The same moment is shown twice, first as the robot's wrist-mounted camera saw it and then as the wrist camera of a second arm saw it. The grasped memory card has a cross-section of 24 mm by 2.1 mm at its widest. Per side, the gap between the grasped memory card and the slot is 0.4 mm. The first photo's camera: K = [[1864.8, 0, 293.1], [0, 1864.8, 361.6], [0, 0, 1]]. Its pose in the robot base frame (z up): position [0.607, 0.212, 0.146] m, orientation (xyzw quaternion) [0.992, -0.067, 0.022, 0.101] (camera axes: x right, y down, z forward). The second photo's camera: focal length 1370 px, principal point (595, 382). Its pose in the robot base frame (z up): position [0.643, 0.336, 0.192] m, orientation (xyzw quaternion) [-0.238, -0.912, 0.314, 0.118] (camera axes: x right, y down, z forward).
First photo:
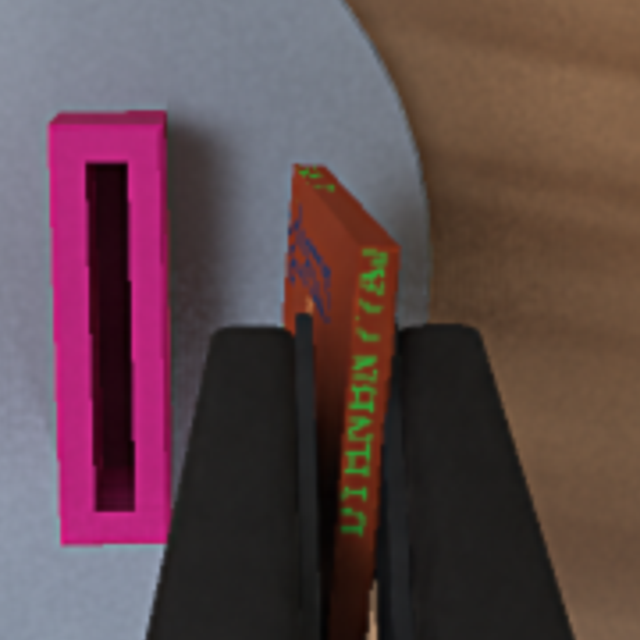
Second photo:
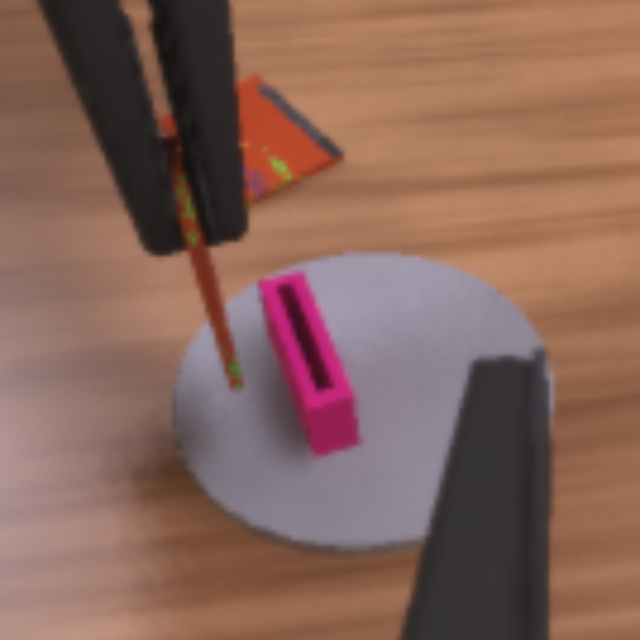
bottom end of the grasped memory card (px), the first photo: (296, 342)
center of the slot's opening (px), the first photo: (110, 340)
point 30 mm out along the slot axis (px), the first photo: (89, 443)
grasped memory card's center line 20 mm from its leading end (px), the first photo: (332, 420)
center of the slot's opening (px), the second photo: (304, 335)
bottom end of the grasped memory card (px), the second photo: (225, 337)
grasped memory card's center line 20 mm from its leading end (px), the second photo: (198, 248)
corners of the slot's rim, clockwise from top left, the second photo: (275, 286), (292, 282), (334, 387), (317, 392)
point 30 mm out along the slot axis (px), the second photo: (284, 204)
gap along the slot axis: 5 mm
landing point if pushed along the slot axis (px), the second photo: (229, 358)
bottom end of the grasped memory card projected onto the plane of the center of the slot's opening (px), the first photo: (291, 328)
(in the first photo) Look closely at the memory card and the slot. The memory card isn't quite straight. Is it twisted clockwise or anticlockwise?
clockwise
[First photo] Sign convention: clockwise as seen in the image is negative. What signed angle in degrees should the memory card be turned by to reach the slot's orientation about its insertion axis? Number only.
4
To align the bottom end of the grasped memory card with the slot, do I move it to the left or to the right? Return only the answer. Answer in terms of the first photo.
left
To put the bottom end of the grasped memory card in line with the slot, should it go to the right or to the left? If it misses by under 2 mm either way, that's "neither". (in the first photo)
left
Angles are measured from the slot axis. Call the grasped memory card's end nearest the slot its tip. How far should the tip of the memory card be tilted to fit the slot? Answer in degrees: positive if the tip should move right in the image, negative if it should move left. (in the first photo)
+3°
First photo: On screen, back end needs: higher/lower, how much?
Higher, 2°
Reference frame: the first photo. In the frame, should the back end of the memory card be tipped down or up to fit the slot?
up
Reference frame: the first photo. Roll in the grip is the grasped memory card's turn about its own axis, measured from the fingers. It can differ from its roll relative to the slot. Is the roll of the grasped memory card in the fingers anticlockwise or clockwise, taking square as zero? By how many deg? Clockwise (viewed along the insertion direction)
clockwise, 4°
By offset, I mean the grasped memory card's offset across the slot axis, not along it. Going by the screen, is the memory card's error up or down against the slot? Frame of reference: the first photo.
The error is up on the screen.
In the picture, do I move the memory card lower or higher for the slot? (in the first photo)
Move it lower in the picture.
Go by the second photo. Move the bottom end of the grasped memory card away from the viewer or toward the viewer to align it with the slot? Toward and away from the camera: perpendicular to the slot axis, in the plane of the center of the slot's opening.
away
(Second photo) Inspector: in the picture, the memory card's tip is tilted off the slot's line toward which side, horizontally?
Right
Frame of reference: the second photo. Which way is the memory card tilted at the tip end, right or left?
Right
